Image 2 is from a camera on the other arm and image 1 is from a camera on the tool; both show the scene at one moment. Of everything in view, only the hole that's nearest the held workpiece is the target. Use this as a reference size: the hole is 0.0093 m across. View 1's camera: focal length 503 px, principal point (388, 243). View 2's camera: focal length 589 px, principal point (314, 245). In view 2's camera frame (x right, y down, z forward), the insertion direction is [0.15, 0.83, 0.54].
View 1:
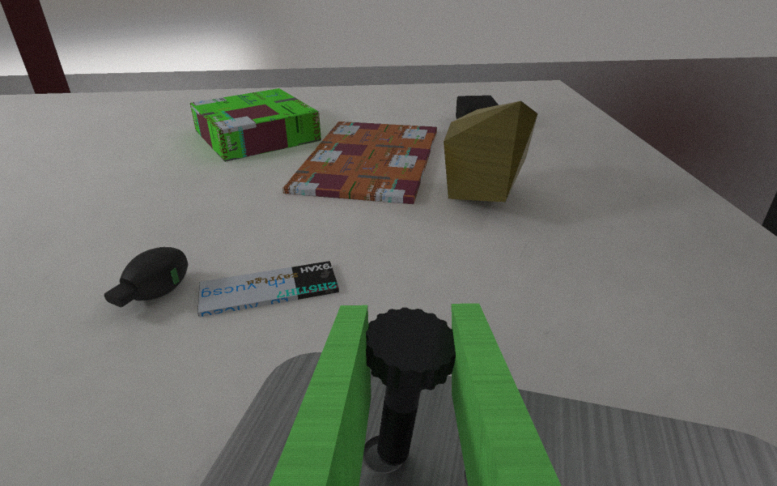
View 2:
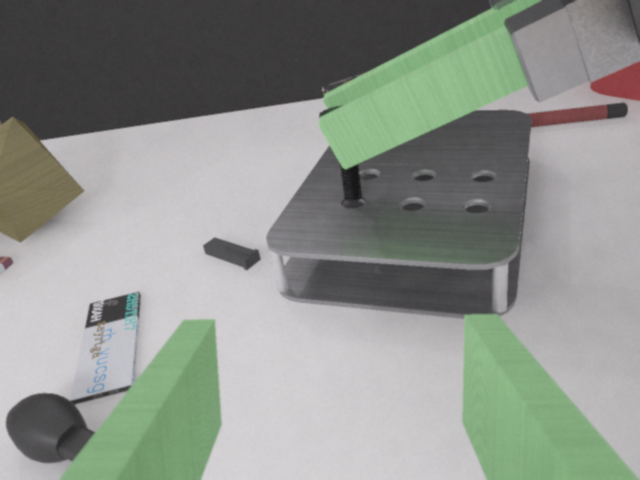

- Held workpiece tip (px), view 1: (392, 451)
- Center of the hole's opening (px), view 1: (383, 453)
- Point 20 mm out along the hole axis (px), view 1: (382, 397)
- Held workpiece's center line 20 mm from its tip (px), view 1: (402, 396)
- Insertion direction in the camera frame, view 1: [0.01, 0.85, 0.53]
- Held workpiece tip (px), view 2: (353, 198)
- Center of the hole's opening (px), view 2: (353, 202)
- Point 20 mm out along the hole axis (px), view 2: (347, 159)
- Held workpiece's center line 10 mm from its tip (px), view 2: (350, 176)
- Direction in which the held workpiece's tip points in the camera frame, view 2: [0.14, 0.88, 0.45]
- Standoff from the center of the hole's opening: 1 mm
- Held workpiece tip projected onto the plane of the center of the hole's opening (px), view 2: (353, 199)
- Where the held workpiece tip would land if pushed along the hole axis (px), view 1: (392, 453)

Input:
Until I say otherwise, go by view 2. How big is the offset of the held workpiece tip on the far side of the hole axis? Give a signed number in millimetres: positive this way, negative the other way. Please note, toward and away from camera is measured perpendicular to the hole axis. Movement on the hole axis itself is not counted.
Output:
2

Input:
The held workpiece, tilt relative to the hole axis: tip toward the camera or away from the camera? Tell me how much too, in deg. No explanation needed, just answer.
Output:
Toward, 6°

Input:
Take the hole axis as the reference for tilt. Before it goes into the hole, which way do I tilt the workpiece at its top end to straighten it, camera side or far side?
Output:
Camera side

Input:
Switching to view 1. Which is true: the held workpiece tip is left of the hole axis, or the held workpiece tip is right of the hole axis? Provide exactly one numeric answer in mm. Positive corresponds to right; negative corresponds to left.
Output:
2

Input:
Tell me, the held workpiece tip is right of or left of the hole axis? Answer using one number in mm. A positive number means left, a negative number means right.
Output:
-2
